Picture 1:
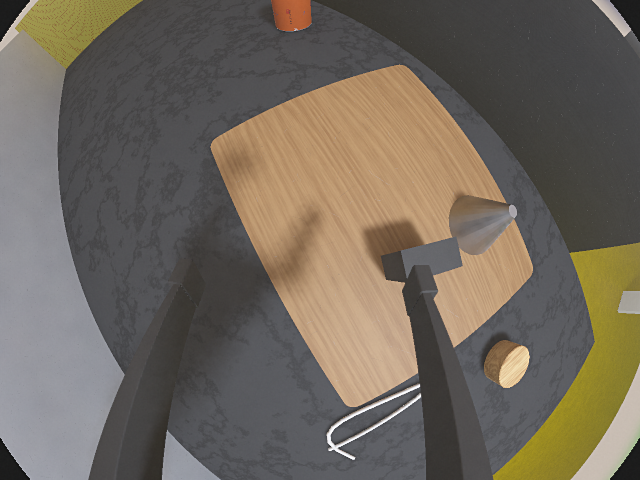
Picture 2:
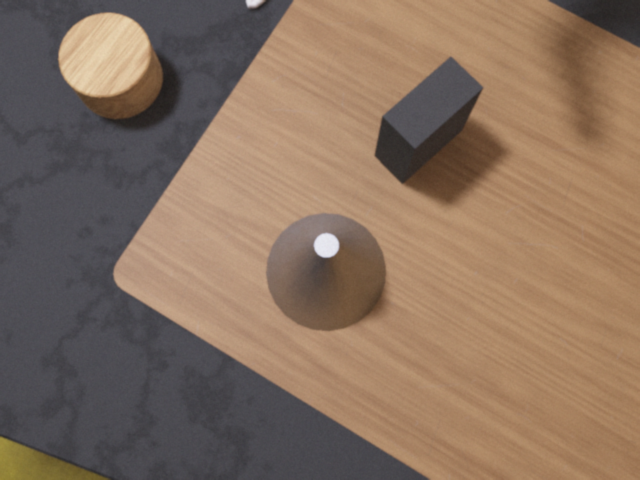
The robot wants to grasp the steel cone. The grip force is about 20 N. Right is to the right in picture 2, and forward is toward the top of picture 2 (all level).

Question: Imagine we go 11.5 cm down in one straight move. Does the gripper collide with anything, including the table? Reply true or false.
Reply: false
